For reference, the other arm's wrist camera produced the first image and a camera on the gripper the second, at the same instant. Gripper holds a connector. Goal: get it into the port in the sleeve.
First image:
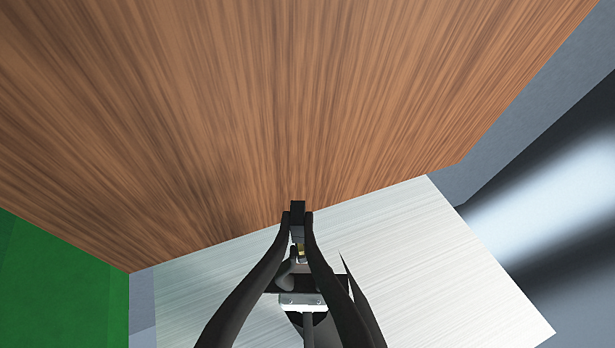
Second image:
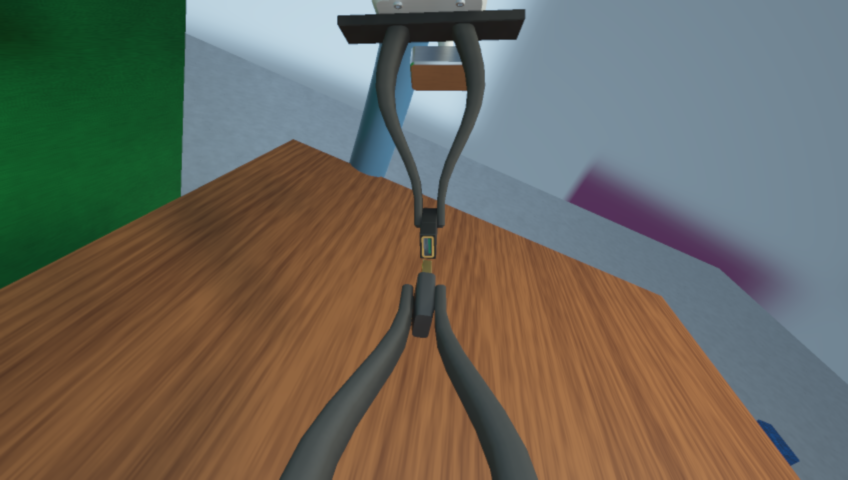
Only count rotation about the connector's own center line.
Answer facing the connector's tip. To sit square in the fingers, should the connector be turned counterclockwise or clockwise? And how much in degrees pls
10 degrees clockwise
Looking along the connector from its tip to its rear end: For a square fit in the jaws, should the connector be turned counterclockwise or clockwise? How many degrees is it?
10 degrees clockwise
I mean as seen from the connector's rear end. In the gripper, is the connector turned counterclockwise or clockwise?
Clockwise
